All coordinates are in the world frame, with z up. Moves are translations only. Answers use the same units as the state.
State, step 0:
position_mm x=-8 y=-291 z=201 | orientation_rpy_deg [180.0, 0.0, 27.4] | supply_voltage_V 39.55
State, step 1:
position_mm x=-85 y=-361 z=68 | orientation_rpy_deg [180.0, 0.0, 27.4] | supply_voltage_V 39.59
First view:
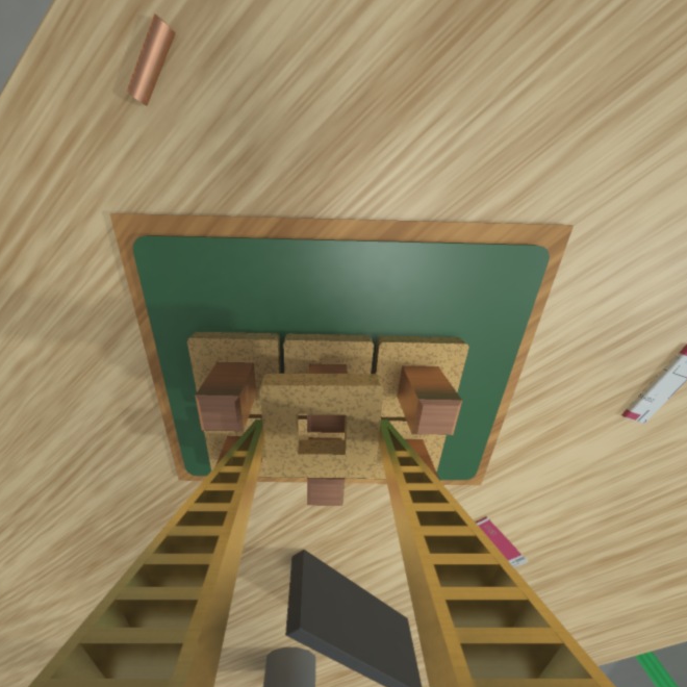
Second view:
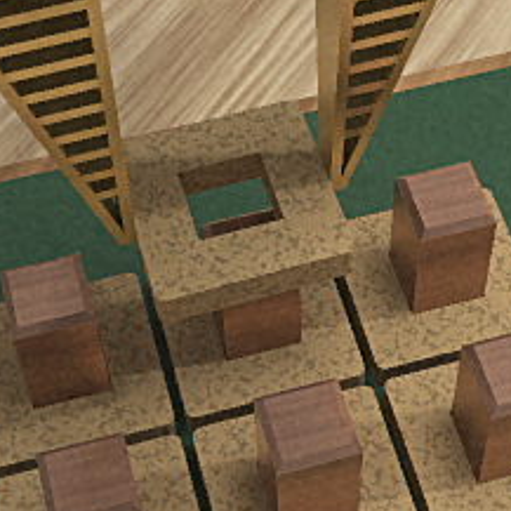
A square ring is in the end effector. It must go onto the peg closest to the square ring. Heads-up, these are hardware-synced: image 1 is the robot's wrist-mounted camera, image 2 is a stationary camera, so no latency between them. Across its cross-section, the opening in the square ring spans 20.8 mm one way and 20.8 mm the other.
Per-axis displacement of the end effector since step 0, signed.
x=-77 y=-70 z=-133

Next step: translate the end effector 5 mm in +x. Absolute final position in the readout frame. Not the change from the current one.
x=-80 y=-361 z=68
